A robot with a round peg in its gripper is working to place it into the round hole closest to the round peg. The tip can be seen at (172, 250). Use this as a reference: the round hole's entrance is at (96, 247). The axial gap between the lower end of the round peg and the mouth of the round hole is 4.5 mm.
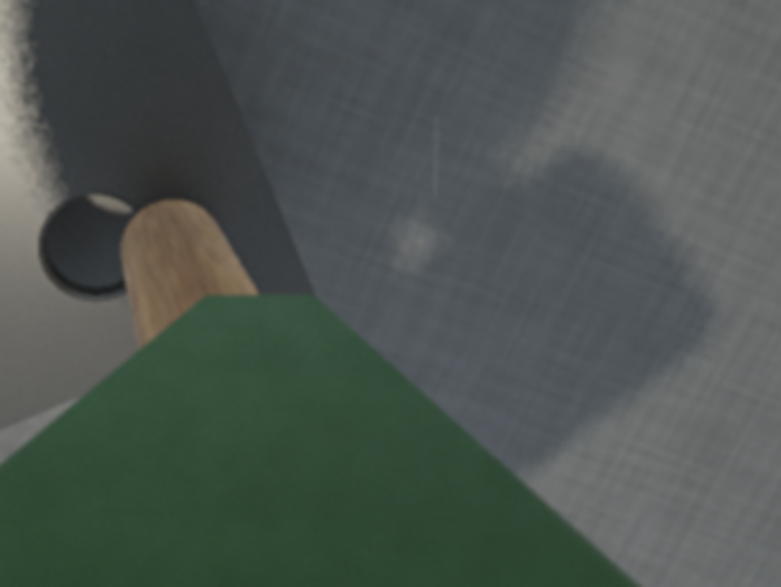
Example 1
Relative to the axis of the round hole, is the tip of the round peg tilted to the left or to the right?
left

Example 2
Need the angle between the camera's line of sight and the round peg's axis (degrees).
15

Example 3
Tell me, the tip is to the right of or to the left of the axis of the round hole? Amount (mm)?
13.6 mm right

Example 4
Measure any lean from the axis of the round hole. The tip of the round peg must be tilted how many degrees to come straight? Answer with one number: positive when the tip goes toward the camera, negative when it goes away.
+3°

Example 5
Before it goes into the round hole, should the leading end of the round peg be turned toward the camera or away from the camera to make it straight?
toward

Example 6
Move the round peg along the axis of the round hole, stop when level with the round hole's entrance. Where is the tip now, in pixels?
(171, 243)

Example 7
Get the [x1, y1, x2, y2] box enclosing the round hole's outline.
[43, 196, 148, 297]

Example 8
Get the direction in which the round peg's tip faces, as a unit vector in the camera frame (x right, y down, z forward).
[-0.15, -0.23, 0.96]

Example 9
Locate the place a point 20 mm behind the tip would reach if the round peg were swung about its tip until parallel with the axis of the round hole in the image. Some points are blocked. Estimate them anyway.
(178, 285)

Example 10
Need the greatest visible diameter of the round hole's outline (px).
106

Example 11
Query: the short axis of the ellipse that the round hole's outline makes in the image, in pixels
100
